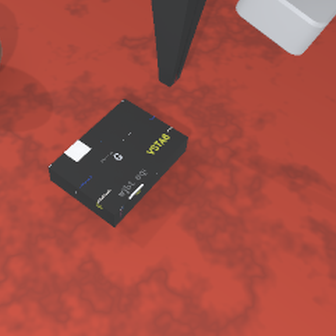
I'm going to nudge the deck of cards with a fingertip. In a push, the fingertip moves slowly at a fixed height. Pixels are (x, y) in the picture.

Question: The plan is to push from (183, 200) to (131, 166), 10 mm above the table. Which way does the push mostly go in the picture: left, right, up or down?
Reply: left

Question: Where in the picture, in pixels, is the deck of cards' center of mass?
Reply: (119, 158)

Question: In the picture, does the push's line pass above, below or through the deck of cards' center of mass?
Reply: Through it

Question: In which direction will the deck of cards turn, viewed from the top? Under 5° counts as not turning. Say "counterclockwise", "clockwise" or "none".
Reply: none
